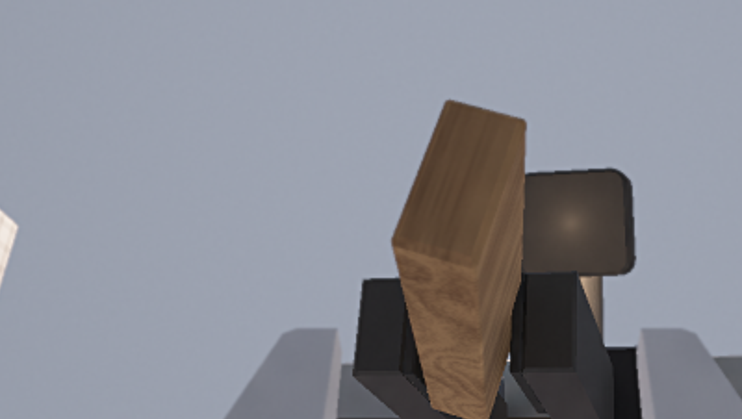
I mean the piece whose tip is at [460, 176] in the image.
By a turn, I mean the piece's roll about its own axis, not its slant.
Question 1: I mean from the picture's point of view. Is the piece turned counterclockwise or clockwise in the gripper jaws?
Clockwise
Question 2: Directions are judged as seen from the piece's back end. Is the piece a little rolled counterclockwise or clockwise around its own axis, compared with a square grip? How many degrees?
Counterclockwise, 15.0°
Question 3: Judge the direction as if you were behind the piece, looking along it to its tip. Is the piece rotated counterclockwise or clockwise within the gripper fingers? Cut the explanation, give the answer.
Counterclockwise
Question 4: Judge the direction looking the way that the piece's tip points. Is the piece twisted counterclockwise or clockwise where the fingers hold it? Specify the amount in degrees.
Counterclockwise, 15.0°
